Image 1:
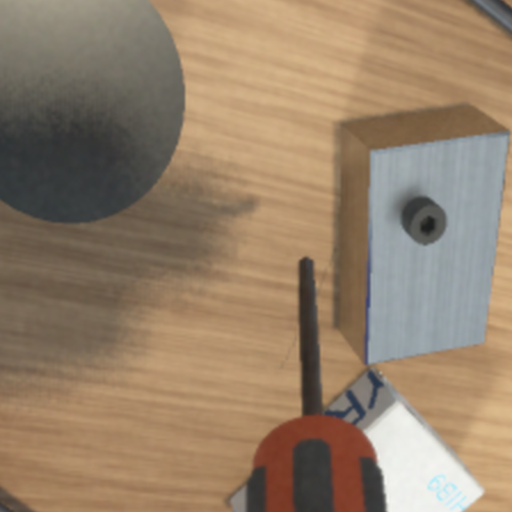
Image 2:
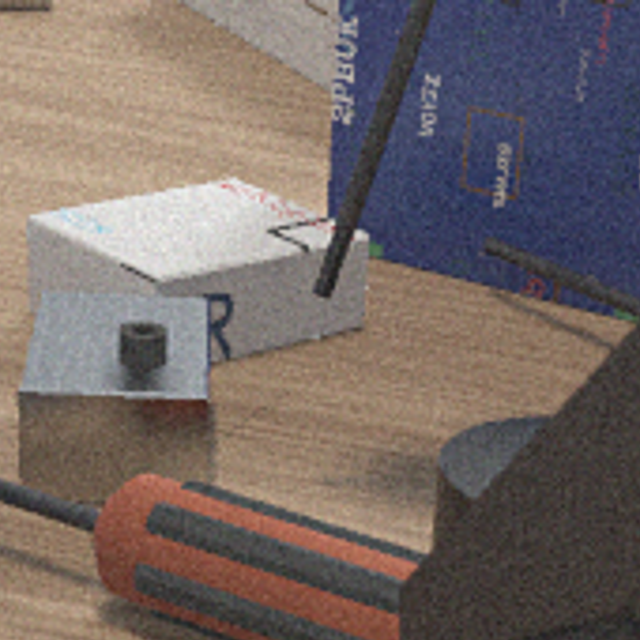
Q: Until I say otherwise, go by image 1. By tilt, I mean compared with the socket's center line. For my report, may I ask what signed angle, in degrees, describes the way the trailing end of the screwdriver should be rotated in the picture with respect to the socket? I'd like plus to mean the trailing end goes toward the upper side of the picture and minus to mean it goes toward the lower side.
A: +2°

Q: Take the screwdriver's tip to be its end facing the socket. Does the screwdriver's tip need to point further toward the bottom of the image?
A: Yes

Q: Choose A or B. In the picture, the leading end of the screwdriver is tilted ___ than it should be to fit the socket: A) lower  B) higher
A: B

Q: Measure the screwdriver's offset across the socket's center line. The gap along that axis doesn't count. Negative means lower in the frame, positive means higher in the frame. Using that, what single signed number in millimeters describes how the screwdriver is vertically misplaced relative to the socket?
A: -2.1 mm

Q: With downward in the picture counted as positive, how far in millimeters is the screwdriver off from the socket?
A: +2.1 mm

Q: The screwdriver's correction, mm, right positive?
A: 27.6 mm

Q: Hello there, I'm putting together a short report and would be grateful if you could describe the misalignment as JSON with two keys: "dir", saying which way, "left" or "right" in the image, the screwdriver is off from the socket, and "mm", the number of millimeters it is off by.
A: {"dir": "left", "mm": 27.6}

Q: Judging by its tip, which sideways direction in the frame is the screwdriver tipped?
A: Right
